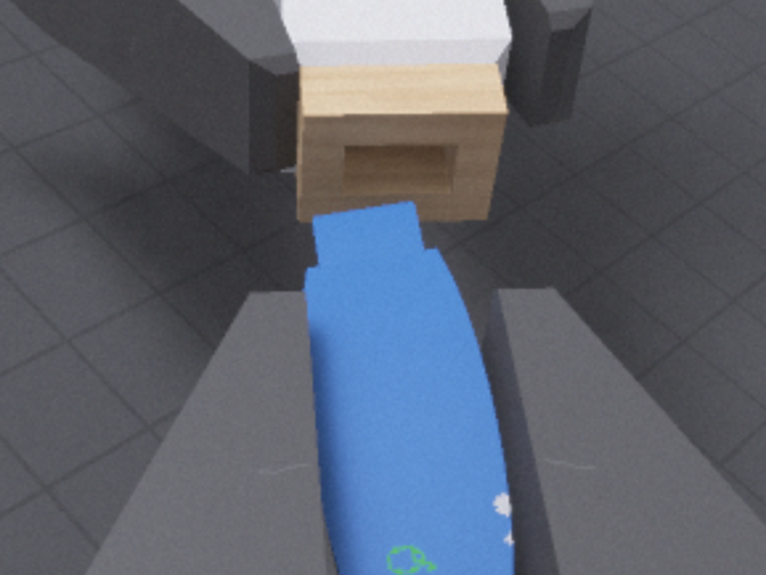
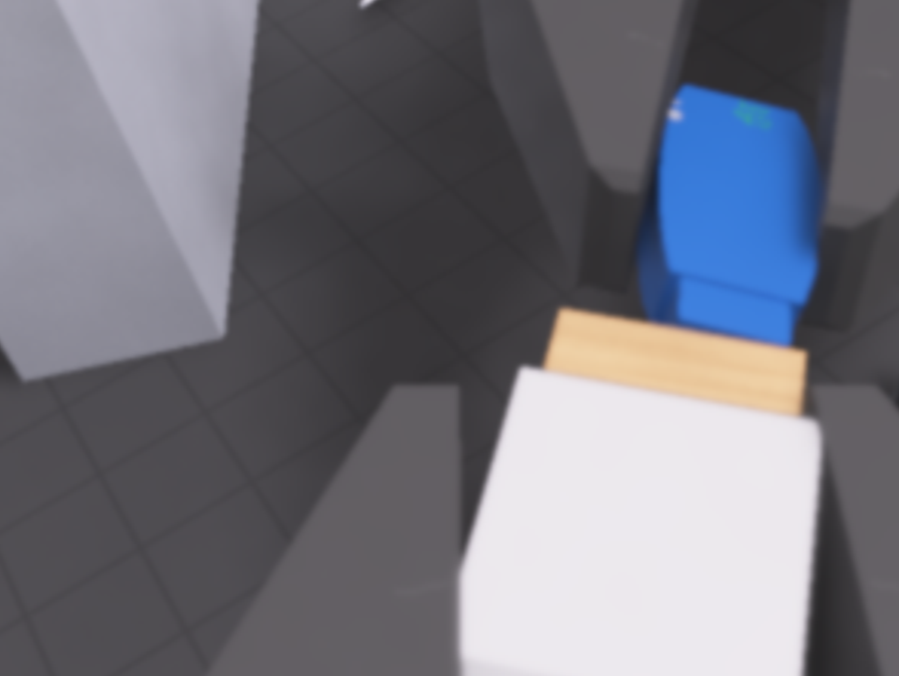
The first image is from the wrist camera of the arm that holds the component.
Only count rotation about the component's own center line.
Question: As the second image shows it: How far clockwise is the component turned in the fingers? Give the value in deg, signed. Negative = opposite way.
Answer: 8

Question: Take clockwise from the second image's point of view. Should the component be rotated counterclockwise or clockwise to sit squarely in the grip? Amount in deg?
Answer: 8° counterclockwise

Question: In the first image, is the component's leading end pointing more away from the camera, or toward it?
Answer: Away

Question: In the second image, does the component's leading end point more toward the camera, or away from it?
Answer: Toward

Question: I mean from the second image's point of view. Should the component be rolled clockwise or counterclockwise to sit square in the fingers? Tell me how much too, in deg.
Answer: 8° counterclockwise
